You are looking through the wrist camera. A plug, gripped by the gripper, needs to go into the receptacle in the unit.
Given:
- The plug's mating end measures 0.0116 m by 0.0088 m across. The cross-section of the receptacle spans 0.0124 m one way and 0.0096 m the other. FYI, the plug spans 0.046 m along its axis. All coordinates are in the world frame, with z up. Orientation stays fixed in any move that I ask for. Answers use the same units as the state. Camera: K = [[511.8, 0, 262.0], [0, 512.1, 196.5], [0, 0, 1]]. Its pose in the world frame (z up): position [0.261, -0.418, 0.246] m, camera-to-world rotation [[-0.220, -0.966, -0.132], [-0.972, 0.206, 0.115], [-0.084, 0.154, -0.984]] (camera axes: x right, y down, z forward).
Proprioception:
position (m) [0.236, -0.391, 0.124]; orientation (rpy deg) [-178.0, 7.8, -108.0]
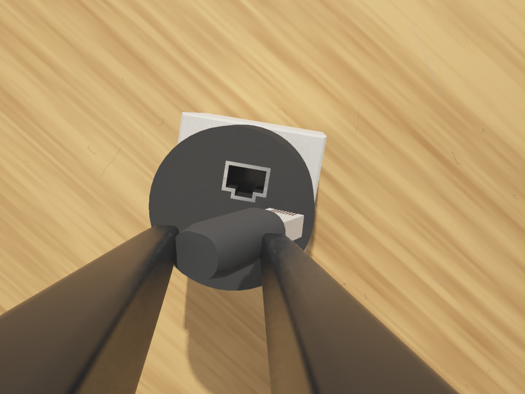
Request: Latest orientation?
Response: [-178.0, 7.8, -108.0]
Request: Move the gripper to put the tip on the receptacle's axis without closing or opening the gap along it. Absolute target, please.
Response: [0.250, -0.380, 0.124]
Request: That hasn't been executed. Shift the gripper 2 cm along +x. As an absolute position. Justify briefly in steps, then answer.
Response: Now at [0.236, -0.391, 0.124]
Move by [0.020, 0.000, 0.000]
x: 0.236 + 0.020 = 0.256
y: -0.391 + 0.000 = -0.391
z: 0.124 + 0.000 = 0.124
Answer: [0.256, -0.391, 0.124]
